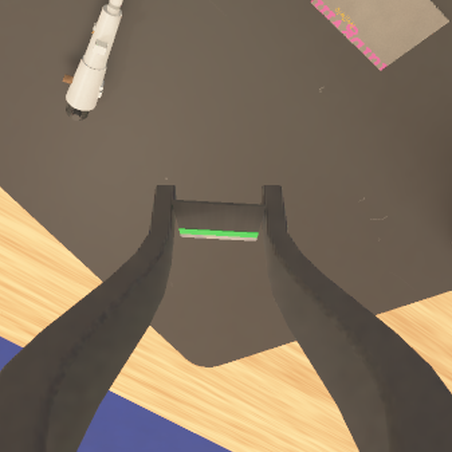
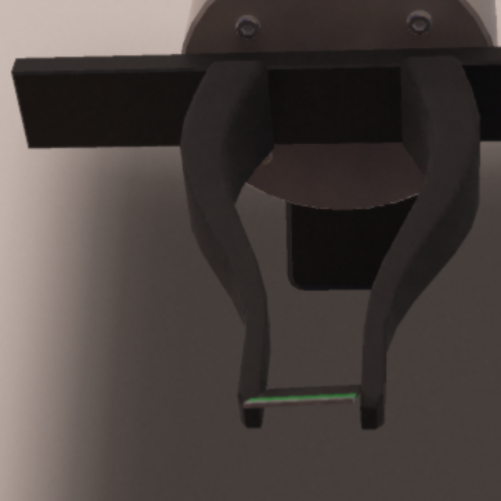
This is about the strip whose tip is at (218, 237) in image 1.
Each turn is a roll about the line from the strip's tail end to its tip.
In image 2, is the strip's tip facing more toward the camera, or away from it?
Toward
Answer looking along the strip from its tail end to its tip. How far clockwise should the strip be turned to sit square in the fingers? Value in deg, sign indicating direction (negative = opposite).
-3
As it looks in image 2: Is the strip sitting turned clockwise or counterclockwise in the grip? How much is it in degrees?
Counterclockwise, 3°
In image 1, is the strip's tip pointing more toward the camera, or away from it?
Away
